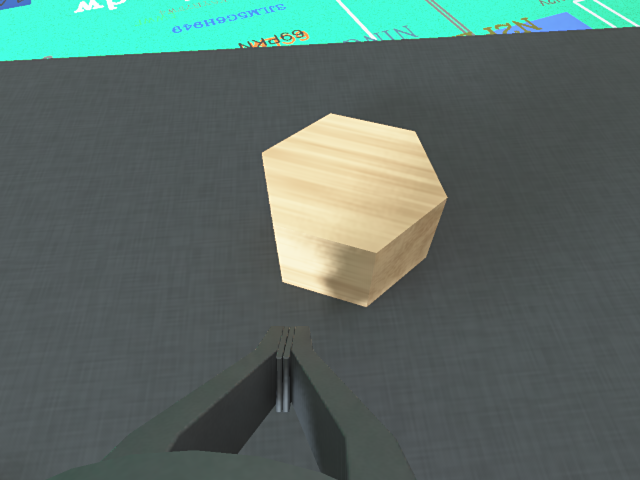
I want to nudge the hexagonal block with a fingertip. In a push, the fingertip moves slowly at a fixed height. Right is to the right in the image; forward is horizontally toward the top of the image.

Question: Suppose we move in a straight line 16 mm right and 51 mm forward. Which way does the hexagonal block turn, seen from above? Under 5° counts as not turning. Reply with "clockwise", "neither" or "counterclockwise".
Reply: neither

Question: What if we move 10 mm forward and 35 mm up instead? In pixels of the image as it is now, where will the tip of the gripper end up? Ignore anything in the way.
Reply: (283, 265)

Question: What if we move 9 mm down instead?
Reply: (291, 359)

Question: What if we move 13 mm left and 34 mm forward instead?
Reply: (257, 260)

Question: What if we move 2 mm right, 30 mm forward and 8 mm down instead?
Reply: (300, 280)
